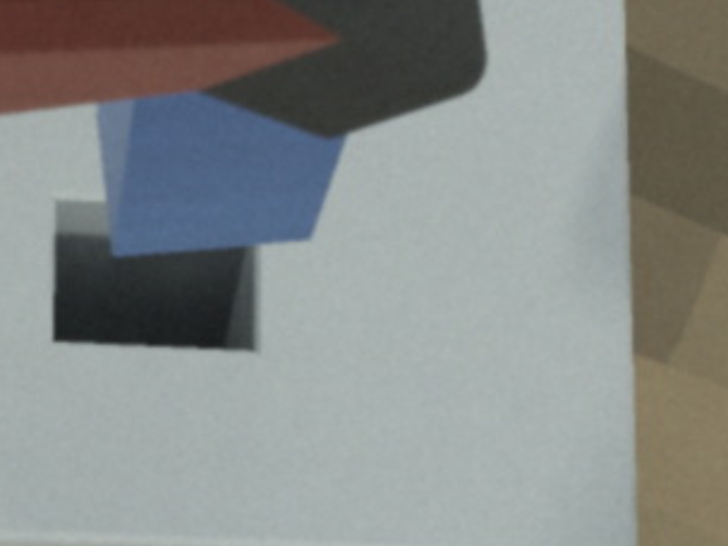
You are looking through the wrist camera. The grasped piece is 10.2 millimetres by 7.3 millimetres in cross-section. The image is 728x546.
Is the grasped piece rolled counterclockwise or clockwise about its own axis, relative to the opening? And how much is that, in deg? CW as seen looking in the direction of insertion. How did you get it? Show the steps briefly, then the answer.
Across its lower end, its midline runs from [104, 186] to [302, 171]
Matched to the opening, that would run from [103, 173] to [302, 183]
So it's rolled about 8° counterclockwise
Answer: counterclockwise, 8°

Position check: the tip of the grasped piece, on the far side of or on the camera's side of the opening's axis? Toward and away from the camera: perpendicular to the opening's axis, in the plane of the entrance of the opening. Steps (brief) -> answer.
Lower end at [203, 178], opening at [155, 273]
Gap along the axis ≈ 19.8 mm
Pushed straight in, it lands at [176, 324]
Its miss has a component of 46.1 px towards the camera
Scale that way ≈ 16.29 px/mm
Offset = 46.1 / 16.29 = 2.8 mm
Answer: camera's side

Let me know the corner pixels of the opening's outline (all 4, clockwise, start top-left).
[55, 196], [255, 207], [255, 349], [52, 340]

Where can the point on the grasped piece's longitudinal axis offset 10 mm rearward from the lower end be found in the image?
[218, 111]

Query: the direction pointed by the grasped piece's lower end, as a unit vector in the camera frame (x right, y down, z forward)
[-0.14, 0.11, 0.98]

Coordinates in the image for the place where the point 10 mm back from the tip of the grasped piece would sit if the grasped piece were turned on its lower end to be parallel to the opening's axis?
[219, 90]

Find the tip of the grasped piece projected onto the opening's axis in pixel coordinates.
[179, 121]
